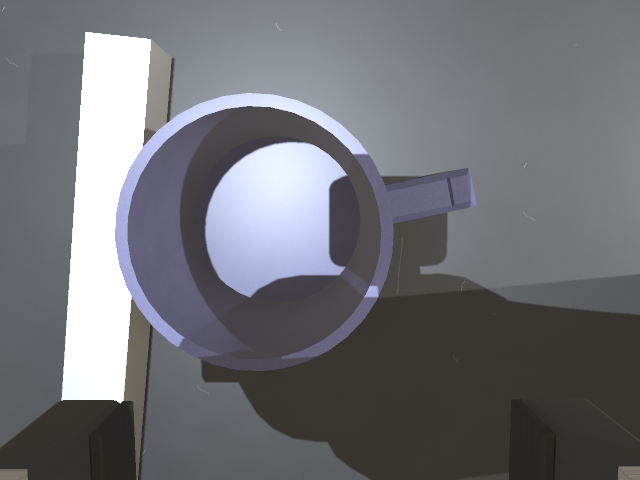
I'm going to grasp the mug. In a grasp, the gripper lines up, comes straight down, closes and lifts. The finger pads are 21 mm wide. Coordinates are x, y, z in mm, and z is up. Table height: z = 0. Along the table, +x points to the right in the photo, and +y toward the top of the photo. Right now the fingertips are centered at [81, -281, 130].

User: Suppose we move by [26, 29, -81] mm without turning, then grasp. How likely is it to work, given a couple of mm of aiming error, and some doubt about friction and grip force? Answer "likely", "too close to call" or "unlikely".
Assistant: likely
